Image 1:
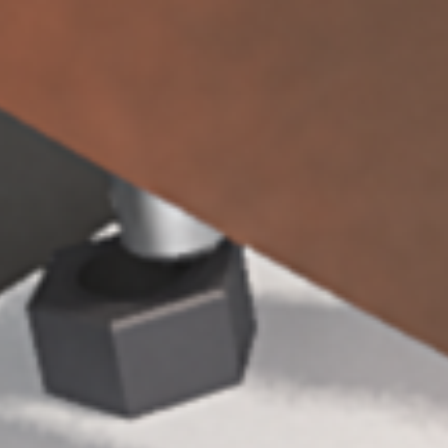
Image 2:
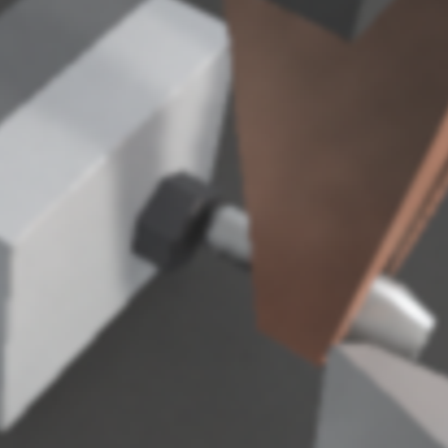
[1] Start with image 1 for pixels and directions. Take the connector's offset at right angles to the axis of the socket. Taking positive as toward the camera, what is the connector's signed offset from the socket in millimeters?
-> +3.1 mm

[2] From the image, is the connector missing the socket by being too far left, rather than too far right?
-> No

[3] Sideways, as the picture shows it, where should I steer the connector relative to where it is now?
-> Further left

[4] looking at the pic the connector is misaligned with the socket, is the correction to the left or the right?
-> to the left
